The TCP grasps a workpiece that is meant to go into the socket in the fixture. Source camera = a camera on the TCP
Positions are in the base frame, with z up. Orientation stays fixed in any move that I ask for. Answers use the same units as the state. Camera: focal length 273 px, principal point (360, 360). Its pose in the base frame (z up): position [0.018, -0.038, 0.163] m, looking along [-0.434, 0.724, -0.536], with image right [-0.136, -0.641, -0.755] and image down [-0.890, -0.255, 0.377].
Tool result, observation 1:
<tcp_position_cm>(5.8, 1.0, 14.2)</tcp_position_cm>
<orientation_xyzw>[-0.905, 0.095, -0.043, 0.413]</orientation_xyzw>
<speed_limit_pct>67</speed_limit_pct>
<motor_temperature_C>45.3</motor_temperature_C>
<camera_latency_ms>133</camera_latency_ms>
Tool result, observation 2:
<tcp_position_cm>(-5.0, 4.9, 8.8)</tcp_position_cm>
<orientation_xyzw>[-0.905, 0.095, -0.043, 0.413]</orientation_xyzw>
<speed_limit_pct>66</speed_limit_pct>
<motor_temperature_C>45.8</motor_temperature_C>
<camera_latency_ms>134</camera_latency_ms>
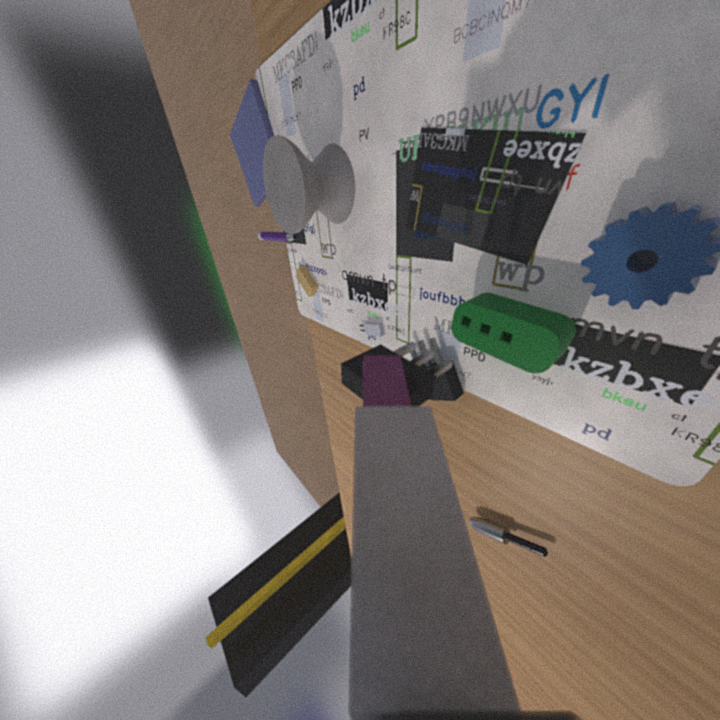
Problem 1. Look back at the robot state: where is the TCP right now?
(-5.0, 4.9, 8.8)
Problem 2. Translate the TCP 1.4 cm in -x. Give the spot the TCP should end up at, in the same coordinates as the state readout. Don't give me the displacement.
(-6.4, 4.9, 8.8)
